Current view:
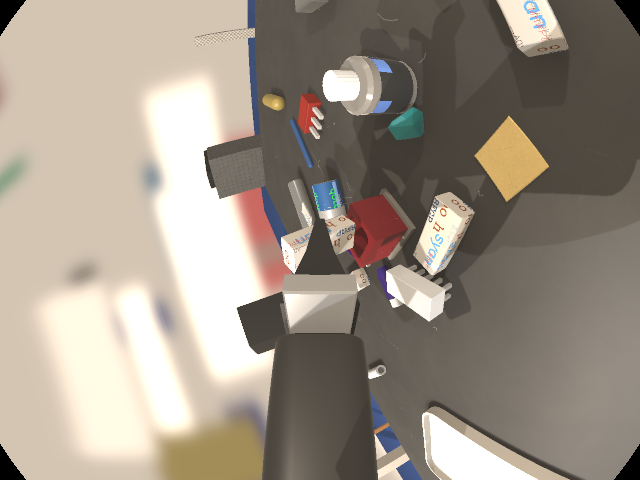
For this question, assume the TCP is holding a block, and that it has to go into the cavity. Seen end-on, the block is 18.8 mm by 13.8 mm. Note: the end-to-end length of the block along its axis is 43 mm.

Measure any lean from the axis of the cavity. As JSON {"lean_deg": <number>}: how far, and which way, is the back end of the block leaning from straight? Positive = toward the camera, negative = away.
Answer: {"lean_deg": 9.6}
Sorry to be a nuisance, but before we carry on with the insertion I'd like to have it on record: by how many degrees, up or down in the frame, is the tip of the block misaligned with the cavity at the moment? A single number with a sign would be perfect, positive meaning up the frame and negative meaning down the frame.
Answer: +3.8°
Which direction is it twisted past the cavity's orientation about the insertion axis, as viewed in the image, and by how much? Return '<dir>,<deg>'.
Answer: counterclockwise,21.5
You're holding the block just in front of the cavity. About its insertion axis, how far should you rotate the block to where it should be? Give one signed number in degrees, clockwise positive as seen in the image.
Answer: +21.5°
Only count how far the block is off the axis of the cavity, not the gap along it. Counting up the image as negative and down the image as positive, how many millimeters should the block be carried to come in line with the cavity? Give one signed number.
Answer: +5.8 mm
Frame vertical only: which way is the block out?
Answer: Toward the top
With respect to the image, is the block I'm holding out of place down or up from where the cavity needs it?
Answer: up
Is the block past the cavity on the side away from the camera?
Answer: No
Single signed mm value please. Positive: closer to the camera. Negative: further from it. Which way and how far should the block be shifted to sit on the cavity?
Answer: -10.1
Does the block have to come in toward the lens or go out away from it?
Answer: out
